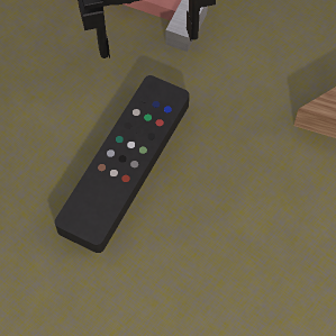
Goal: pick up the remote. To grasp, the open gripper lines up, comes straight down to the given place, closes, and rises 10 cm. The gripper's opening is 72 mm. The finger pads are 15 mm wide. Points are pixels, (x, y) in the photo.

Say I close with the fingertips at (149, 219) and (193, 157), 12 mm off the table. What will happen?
The fingers miss it, and close on air.
